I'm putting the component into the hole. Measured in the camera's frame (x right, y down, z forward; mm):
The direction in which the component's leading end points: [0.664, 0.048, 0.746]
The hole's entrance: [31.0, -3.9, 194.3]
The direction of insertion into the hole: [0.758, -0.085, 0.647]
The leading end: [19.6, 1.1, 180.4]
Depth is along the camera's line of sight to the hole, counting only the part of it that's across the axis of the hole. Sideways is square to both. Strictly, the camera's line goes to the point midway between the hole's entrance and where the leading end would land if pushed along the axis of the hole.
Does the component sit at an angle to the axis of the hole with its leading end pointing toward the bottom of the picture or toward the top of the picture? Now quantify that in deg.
7° down
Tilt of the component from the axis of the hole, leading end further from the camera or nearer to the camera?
Further
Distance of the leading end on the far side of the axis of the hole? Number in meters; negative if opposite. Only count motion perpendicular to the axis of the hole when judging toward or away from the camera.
-0.003
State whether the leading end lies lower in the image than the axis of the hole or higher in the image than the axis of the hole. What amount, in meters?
0.004 m lower
